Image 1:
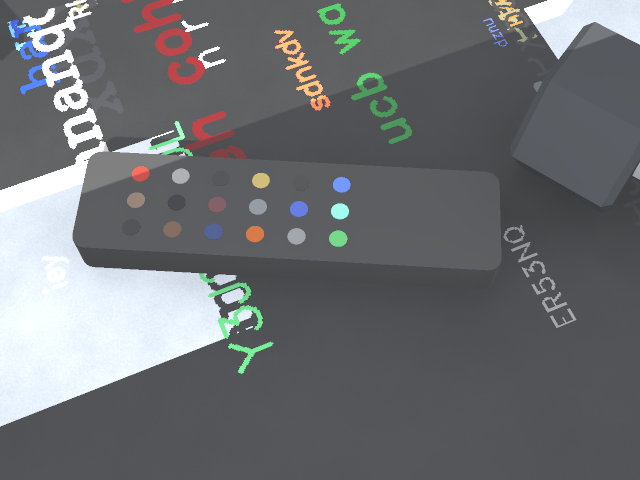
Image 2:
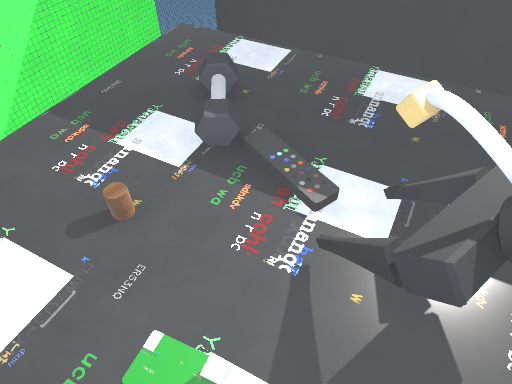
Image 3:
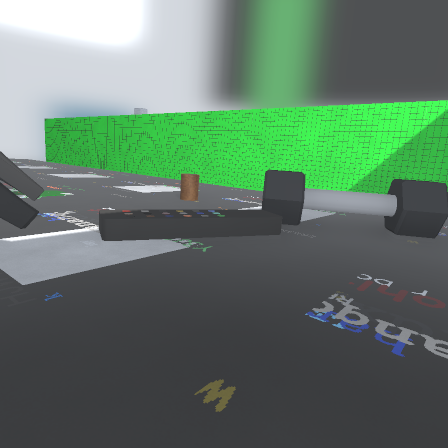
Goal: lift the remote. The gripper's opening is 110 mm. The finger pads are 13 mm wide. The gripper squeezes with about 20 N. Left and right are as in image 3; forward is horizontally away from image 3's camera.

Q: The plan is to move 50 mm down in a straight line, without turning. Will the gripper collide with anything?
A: Yes.
